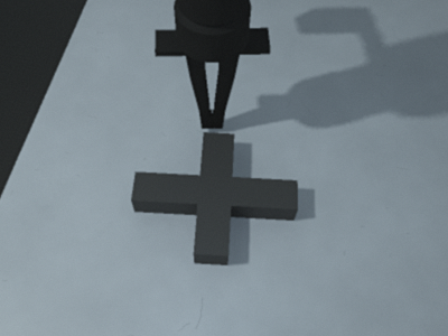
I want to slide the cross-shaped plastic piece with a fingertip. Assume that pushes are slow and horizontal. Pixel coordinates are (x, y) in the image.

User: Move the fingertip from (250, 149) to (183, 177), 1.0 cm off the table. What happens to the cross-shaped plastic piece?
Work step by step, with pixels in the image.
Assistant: In the image, it goes mostly left.
The center of mass is at (215, 196).
The push's line passes above the center of mass.
Pushing left, above the center of mass, turns it counterclockwise.
Answer: It slides, and turns counterclockwise by about 45° (seen from above).
